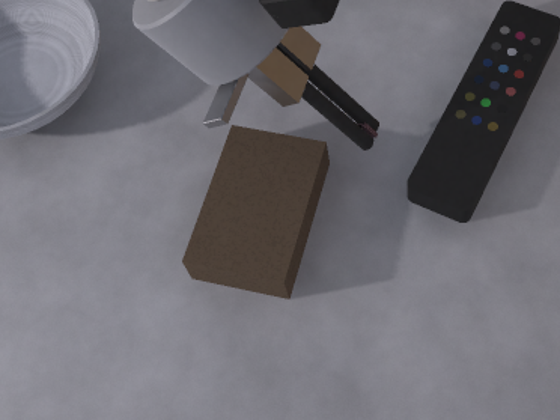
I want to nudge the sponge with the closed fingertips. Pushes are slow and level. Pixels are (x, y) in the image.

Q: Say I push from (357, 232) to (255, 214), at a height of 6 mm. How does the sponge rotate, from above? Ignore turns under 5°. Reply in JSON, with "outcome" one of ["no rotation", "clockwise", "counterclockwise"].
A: {"outcome": "no rotation"}

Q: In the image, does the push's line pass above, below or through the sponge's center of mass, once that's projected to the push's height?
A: Through it

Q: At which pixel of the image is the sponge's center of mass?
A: (259, 209)

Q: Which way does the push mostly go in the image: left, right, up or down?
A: left
